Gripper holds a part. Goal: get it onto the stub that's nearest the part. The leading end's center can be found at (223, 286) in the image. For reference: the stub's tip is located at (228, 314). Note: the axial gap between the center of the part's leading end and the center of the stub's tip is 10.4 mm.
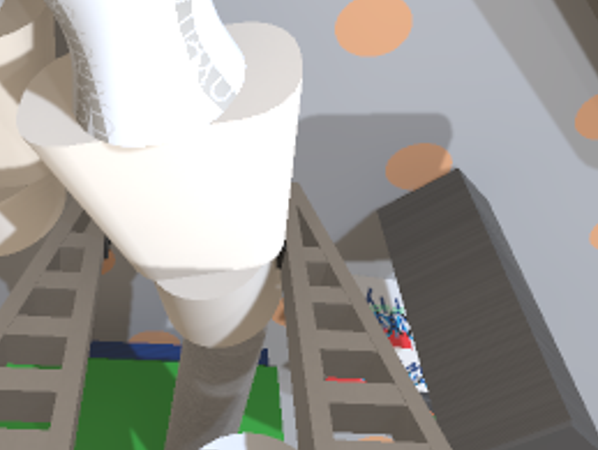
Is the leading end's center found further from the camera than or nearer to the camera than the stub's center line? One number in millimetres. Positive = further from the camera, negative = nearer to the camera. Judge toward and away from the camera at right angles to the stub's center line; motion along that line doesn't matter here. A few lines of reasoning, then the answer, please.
Leading end at (223, 286), stub at (228, 314)
Gap along the axis ≈ 10.4 mm
Pushed straight on, it lands at (216, 315)
Its miss has a component of 4.3 px nearer to the camera
Scale that way ≈ 4.51 px/mm
Offset = 4.3 / 4.51 = 1.0 mm
Answer: -1.0
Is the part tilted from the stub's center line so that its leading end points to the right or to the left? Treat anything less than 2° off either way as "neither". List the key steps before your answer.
Leading end at (223, 286)
50 mm back along its center line: (167, 108)
If it were straight, that would be at (261, 102)
The difference has a component of 89.4 px to the left
At about 6.04 px/mm, that's 89.4 / 6.04 = 14.8 mm
Its back end leans asin(14.8 / 50) = 17° that way, so its leading end points to the right
Answer: Right
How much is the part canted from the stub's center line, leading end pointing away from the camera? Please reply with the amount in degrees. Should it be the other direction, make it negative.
5
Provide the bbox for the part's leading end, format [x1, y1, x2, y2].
[164, 232, 282, 348]
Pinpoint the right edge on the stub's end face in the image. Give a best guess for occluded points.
(268, 325)
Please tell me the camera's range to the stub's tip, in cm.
15.3 cm
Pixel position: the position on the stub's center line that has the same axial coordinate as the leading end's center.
(235, 284)
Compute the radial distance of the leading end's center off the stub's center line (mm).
2.6 mm
